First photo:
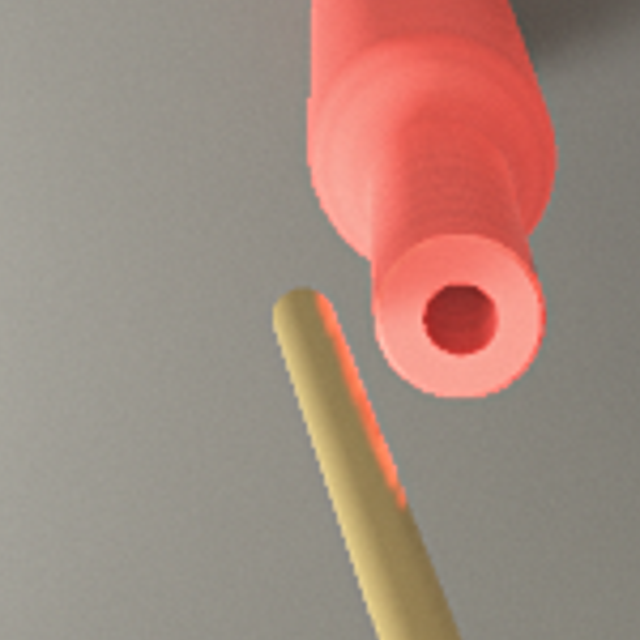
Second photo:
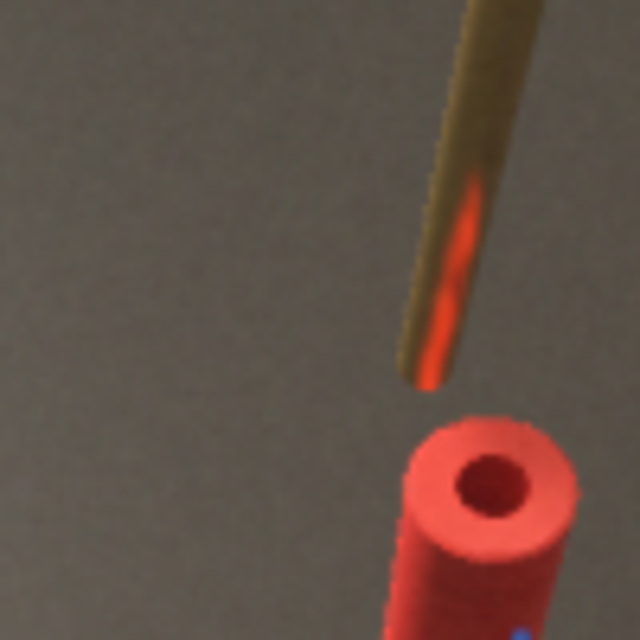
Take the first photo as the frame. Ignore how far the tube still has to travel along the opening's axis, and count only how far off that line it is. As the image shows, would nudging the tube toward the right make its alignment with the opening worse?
No
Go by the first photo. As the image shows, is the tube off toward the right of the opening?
No
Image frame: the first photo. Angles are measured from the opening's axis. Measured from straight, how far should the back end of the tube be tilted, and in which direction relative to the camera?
3.9°, toward the camera
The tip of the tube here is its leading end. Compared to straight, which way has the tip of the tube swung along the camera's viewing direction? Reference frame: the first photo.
Toward the camera
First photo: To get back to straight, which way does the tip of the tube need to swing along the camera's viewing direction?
Away from the camera
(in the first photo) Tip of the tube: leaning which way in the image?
Left
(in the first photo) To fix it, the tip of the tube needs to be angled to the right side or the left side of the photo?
It needs to be angled to the right side.
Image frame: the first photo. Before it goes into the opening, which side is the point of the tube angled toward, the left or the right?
It's angled toward the left.
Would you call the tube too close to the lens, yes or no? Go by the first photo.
Yes
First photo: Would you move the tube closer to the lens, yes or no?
No
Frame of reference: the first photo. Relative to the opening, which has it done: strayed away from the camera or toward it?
toward
